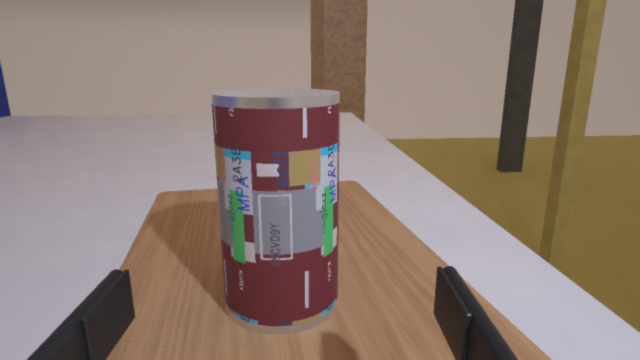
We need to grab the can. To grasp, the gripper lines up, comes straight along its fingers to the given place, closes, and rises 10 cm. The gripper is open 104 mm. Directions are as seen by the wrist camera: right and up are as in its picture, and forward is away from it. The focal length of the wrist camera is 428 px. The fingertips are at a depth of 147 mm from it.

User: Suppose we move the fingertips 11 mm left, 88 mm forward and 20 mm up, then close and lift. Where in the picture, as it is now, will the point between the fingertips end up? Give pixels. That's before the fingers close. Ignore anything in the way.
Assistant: (278, 213)

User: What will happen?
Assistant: It's held firmly, and lifts cleanly.
